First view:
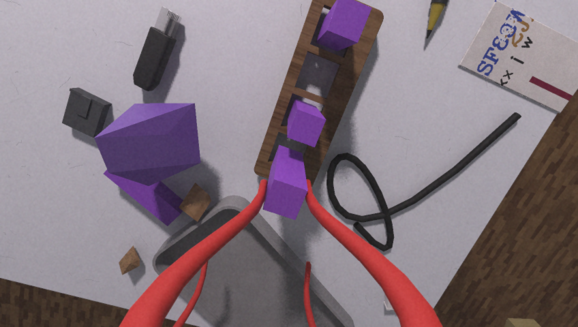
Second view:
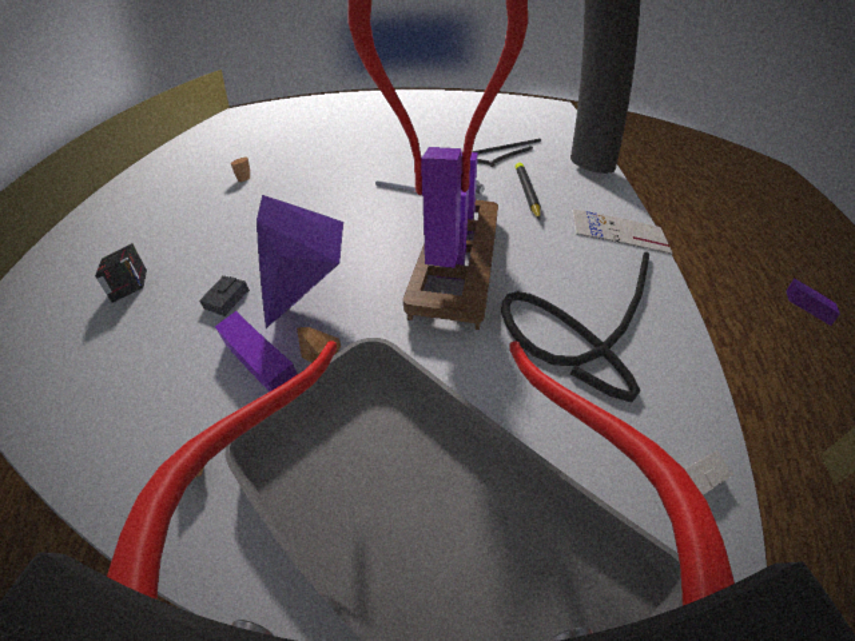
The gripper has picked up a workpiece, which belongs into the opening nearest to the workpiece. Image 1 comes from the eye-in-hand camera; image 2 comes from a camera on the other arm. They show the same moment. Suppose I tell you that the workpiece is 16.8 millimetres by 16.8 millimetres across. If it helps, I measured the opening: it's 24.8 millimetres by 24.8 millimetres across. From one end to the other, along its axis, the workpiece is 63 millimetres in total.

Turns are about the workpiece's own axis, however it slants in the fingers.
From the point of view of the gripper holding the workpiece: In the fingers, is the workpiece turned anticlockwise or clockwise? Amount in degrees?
clockwise, 20°
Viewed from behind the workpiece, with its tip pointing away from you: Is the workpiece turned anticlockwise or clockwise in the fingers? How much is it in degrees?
clockwise, 20°
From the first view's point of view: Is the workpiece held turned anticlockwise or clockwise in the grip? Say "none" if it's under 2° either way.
clockwise
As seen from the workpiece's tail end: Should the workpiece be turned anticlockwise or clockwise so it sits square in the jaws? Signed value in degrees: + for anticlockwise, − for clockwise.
+20
